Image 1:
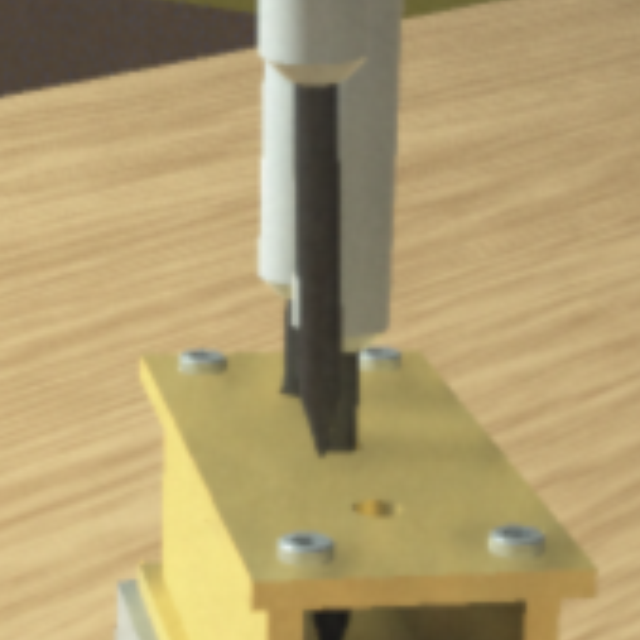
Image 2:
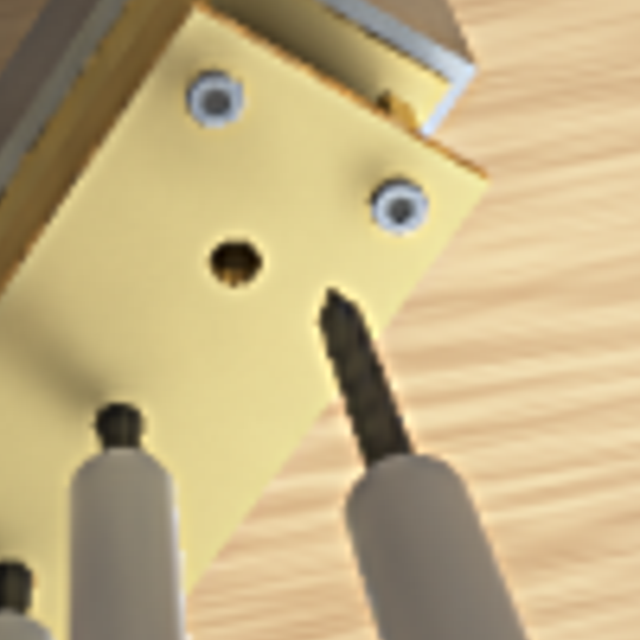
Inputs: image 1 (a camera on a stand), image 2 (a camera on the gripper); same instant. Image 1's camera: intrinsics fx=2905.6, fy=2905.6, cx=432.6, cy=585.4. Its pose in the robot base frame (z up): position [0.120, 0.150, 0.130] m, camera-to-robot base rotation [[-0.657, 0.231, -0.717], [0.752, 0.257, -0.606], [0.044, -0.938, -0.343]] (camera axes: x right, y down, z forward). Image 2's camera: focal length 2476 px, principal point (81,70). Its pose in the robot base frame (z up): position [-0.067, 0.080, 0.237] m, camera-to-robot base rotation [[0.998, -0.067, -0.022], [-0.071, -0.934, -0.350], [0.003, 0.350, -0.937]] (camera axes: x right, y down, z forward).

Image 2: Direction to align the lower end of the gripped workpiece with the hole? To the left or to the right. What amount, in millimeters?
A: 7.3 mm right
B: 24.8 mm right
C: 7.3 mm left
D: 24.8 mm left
C

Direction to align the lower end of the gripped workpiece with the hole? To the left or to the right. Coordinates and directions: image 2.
left
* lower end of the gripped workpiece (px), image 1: (321,456)
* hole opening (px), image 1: (377,508)
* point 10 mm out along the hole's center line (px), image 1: (382,398)
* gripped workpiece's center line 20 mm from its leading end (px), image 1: (318,226)
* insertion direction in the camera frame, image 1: [-0.04, 0.94, 0.34]
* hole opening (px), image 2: (235,262)
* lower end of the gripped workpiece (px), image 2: (330,290)
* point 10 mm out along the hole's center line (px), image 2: (242,315)
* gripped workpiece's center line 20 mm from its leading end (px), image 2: (372,409)
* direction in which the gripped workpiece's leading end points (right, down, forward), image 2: [-0.06, -0.36, 0.93]
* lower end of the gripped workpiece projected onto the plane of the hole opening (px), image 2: (322,257)
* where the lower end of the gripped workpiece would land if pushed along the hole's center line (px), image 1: (319,526)

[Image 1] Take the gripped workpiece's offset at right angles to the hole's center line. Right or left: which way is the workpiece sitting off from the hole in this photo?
left

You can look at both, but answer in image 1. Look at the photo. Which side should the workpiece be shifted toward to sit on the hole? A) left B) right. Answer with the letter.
B

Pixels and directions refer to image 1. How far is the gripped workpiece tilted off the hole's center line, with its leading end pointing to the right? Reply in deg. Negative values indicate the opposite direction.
3

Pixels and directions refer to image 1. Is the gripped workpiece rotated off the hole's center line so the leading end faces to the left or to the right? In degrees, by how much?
3° right
